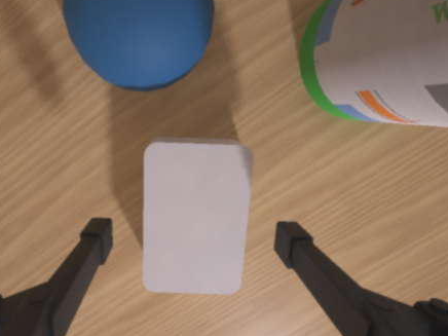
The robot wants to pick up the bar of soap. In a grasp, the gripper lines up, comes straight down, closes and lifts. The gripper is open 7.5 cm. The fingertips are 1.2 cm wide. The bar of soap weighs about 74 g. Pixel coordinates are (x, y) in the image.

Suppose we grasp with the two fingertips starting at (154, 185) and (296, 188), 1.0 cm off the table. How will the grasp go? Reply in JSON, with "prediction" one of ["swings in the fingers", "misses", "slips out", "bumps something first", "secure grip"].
{"prediction": "bumps something first"}
